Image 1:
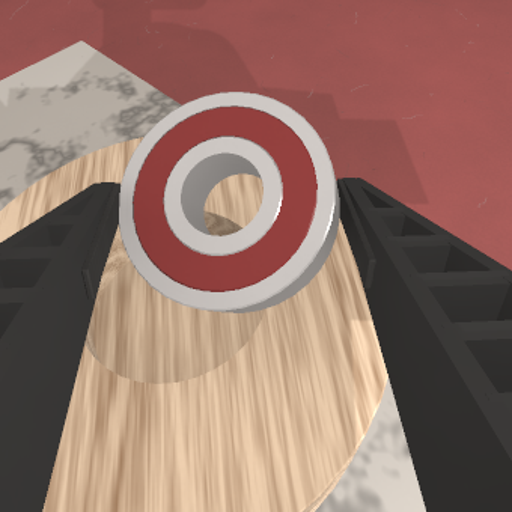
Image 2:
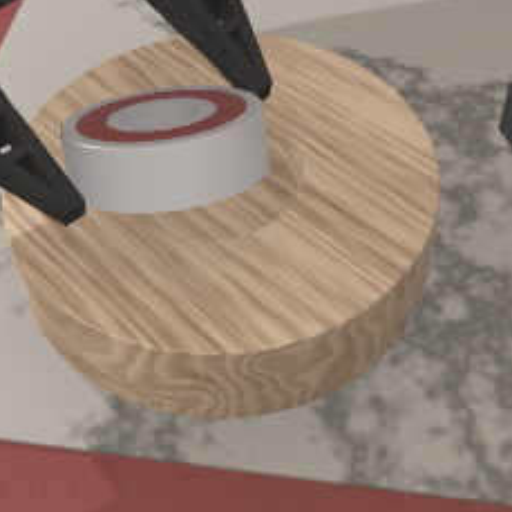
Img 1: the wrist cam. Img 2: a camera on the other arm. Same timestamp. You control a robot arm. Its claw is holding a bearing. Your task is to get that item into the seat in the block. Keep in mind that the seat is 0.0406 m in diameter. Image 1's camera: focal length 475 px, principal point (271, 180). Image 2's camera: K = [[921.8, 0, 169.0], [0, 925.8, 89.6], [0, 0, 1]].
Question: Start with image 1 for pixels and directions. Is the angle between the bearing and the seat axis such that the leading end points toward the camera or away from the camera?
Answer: Away
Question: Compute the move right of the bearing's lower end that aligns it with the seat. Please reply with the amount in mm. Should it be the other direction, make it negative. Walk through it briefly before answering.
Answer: Leading end at (239, 209), seat at (174, 285)
Gap along the axis ≈ 14.9 mm
Pushed straight in, it lands at (244, 250)
Its miss has a component of 75.4 px right
Scale that way ≈ 4.65 px/mm
Offset = 75.4 / 4.65 = 16.2 mm
So: -16.2
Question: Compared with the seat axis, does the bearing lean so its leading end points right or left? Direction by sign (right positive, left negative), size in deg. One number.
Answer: 17
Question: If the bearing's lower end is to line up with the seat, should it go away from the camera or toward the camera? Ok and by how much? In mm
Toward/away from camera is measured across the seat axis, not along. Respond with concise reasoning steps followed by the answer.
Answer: Image 1: leading end at (239, 209), seat at (174, 285)
Image 2: leading end at (169, 173), seat at (210, 169)
Let g be the gap along the axis, d the offset away from image 1's camera, and s the offset to the right in image 1
s ≈ 16.2 mm
In image 1 it looks 9.3 mm out along the axis: 0.51 g + 0.85 d - 0.13 s = 9.3
In image 2 it looks 0.0 mm out along the axis: 0.7 g - 0.5 d - 0.51 s = 0.0
Solving: g = 15.0 mm, d = 4.4 mm
So: 4.4 mm toward
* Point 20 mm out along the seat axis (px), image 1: (155, 230)
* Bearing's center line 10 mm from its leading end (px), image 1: (225, 197)
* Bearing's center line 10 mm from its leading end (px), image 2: (162, 125)
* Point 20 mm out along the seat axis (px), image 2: (204, 101)
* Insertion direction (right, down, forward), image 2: [0.09, 0.75, 0.65]
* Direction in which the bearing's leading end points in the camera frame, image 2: [0.13, 0.96, 0.25]
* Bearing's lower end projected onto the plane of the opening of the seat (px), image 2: (175, 223)
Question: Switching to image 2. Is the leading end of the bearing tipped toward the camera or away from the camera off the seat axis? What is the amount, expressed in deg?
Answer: 26° toward
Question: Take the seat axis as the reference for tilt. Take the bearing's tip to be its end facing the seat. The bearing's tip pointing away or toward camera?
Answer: toward
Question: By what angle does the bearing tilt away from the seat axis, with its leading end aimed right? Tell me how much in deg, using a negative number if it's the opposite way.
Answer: 1
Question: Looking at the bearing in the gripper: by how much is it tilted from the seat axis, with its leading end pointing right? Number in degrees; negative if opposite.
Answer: 1
